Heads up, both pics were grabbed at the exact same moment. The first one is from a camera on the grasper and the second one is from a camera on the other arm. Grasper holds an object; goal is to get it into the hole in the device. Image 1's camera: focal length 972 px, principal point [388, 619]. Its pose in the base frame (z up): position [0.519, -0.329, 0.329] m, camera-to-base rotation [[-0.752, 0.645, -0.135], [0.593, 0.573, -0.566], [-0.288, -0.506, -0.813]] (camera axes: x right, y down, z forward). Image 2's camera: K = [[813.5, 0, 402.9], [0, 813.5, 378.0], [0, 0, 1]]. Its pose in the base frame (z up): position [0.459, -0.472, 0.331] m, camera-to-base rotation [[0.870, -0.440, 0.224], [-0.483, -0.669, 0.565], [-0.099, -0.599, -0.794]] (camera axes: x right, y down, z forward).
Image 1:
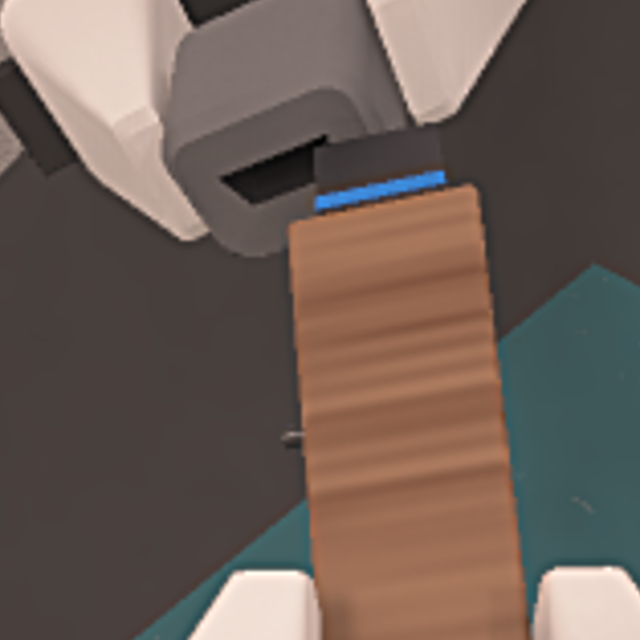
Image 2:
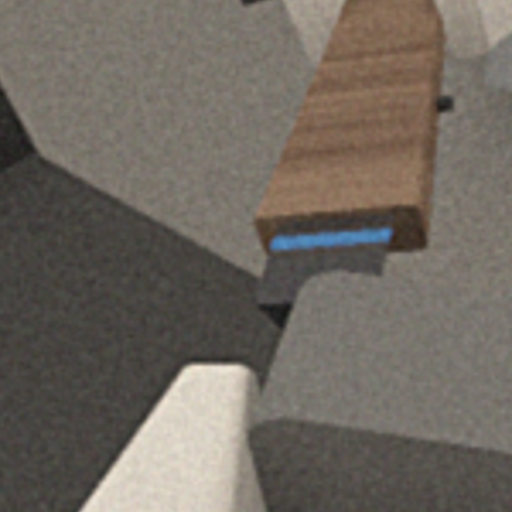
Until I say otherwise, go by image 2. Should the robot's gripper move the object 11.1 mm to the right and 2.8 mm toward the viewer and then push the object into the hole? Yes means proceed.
No. Swing the object's rear end 3.5 degrees to the right, pivoting on its leading end. Turn it 12.3 degrees anticlockwise, as seen from its rear end. Then make that move, and guide it straight in.
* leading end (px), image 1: [378, 151]
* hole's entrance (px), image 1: [282, 174]
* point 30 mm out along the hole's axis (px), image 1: [268, 380]
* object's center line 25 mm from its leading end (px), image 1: [394, 319]
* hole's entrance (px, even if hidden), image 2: [429, 339]
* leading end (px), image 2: [320, 315]
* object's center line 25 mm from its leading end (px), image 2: [356, 168]
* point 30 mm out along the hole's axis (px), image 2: [467, 159]
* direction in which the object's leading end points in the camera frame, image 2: [-0.11, 0.76, -0.64]
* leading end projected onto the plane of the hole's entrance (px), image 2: [316, 327]
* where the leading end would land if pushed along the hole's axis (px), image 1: [378, 142]
